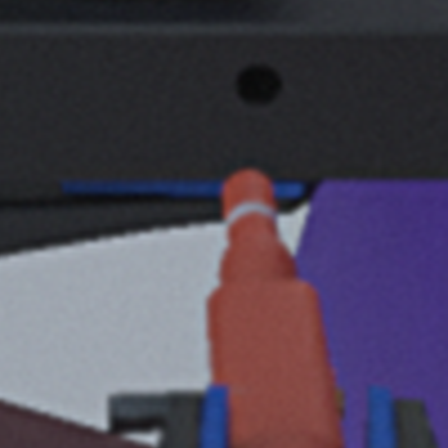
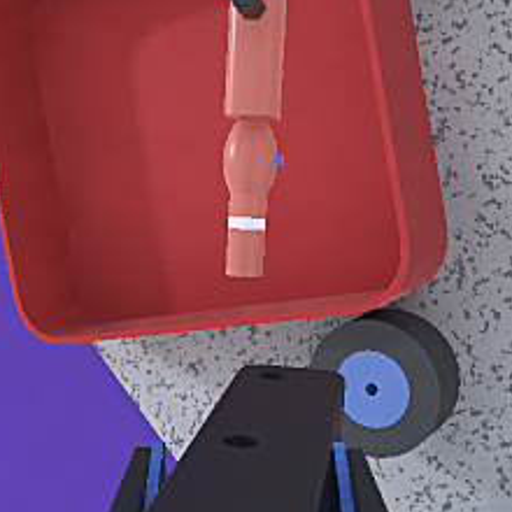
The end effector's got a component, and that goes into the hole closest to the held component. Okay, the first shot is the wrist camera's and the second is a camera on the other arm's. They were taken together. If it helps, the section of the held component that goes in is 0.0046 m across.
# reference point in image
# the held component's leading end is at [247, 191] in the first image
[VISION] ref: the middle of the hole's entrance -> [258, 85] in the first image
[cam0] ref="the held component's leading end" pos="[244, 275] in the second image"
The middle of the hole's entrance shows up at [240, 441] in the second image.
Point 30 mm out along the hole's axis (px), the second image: [252, 211]
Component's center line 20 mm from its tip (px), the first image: [263, 315]
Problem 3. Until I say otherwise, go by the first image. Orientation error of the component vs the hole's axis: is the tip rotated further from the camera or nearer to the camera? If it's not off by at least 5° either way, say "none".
none
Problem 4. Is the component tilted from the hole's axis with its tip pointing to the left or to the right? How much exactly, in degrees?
4° left
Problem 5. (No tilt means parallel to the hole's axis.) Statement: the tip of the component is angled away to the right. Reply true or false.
false
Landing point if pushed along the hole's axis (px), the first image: [248, 80]
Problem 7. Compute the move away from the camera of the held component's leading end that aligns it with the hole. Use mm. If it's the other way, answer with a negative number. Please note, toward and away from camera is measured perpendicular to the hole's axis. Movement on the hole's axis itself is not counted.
0
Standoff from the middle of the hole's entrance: 22 mm
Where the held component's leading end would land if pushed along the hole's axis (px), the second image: [235, 443]
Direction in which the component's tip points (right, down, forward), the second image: [-0.05, 1.00, 0.08]
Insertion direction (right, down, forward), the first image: [-0.02, -0.45, 0.89]
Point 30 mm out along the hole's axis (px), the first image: [258, 243]
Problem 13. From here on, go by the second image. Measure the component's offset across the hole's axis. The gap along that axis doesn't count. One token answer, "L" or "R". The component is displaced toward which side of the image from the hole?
L
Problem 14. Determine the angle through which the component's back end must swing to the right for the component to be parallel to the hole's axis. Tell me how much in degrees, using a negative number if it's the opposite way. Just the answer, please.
0
